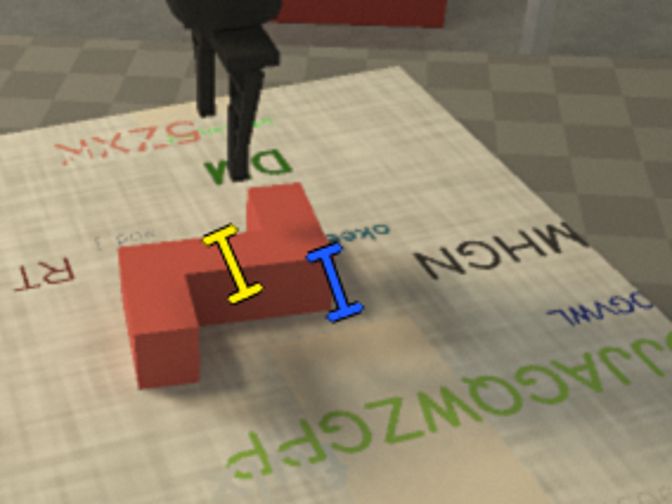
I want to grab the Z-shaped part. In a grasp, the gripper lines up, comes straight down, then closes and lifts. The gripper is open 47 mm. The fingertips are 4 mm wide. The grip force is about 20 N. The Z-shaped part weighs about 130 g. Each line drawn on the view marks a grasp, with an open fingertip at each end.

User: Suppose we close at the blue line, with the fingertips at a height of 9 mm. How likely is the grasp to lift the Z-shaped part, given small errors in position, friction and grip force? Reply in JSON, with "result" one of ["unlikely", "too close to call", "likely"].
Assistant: {"result": "unlikely"}
